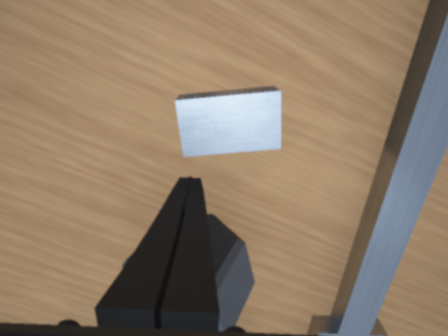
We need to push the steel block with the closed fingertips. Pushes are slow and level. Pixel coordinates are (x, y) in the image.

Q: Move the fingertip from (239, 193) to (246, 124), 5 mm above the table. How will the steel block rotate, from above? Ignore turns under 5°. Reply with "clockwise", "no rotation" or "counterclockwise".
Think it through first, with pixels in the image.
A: In the image, it goes mostly up.
The center of mass is at (228, 121).
The push's line passes right of the center of mass.
Pushing up, right of the center of mass, turns it counterclockwise.
Answer: counterclockwise
